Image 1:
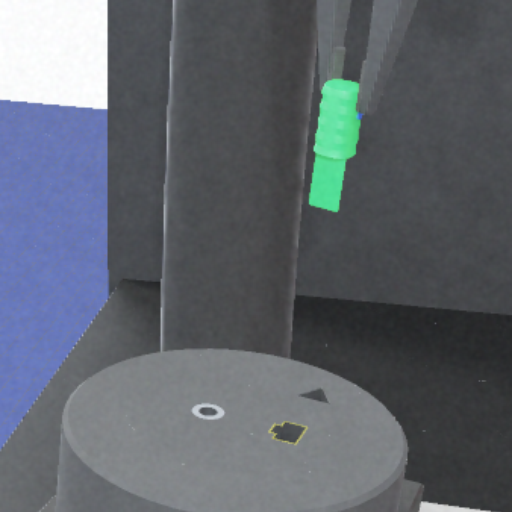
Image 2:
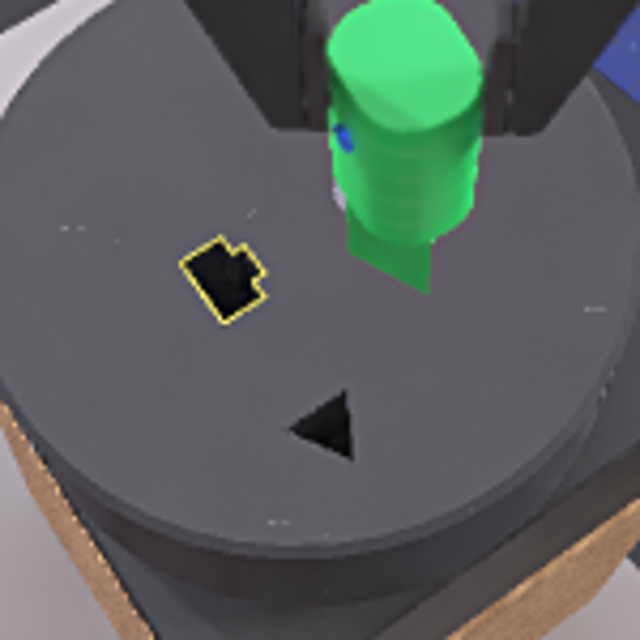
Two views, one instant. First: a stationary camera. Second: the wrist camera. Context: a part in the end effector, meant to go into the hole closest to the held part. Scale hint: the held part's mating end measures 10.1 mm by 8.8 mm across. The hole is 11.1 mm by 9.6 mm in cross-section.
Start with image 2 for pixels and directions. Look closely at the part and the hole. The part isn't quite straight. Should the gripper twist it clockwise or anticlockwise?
anticlockwise
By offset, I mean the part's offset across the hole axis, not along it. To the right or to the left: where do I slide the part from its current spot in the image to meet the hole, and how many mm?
To the left, 10 mm
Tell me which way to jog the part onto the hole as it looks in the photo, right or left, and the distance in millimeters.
Left, 10 millimeters
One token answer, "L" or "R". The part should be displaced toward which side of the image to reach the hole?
L
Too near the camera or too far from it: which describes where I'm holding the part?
Too near the camera.
